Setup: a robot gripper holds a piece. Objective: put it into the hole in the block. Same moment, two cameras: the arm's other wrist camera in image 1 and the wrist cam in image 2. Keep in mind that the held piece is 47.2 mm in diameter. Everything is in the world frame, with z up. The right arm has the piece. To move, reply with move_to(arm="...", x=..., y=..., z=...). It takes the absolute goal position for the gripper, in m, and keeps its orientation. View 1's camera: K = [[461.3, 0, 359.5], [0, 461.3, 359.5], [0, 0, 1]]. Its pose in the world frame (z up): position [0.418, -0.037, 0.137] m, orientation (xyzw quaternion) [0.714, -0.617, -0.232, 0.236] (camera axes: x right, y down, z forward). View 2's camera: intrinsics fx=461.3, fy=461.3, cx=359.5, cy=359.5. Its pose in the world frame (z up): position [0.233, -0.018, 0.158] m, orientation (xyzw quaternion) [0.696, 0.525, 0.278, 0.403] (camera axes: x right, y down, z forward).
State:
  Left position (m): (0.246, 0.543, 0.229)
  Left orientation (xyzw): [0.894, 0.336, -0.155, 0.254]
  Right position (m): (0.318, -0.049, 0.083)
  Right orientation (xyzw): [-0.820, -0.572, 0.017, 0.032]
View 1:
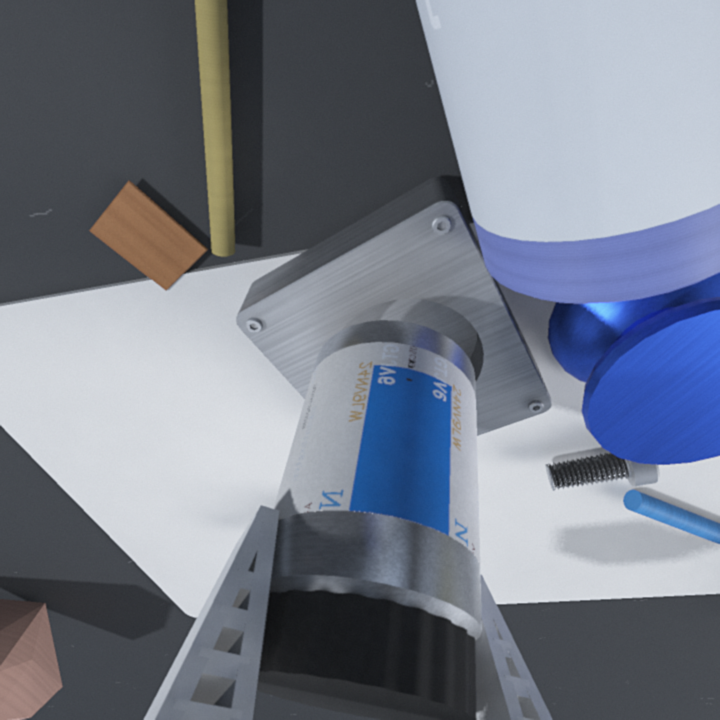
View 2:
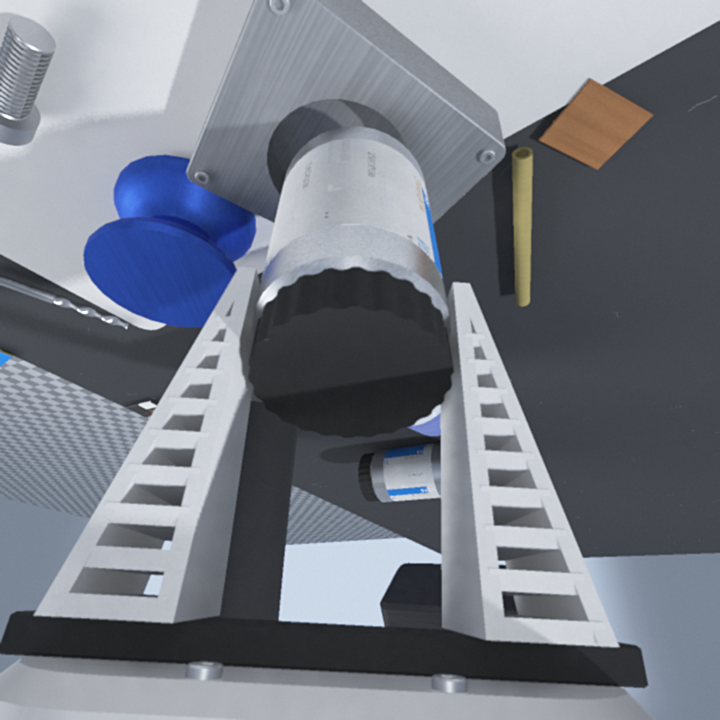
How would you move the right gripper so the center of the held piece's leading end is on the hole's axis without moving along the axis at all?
move_to(arm="right", x=0.314, y=-0.054, z=0.083)

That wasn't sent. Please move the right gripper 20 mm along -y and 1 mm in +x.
move_to(arm="right", x=0.319, y=-0.069, z=0.083)
